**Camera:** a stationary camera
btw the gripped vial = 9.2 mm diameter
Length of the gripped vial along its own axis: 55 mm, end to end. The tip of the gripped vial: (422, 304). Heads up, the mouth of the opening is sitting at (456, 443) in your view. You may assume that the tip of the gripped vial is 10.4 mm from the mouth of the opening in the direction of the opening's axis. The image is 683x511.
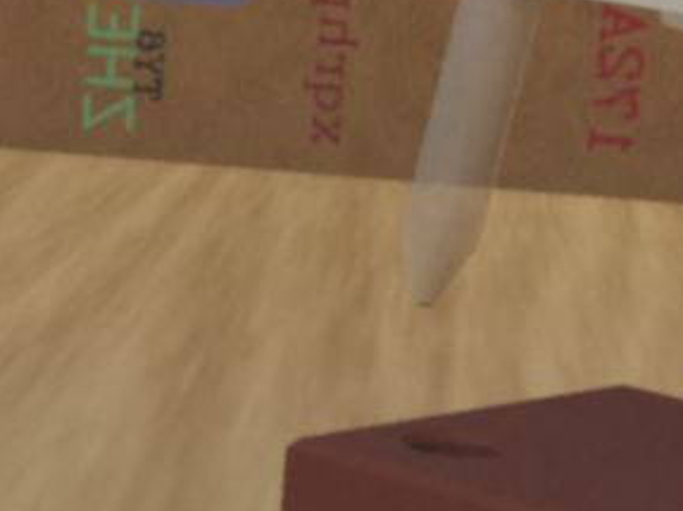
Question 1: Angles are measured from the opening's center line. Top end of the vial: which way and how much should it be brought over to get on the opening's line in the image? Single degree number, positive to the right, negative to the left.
-9°

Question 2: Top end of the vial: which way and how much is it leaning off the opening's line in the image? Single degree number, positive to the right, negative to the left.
9°

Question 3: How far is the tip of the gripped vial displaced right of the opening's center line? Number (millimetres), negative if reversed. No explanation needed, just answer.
-5.4

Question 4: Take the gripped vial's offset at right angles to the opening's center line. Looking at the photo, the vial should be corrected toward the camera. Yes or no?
Yes

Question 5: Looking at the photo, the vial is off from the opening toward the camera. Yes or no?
No
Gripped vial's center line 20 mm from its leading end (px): (465, 139)
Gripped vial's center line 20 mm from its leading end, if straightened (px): (438, 135)
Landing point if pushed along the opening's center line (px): (414, 390)
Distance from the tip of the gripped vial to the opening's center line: 26.9 mm
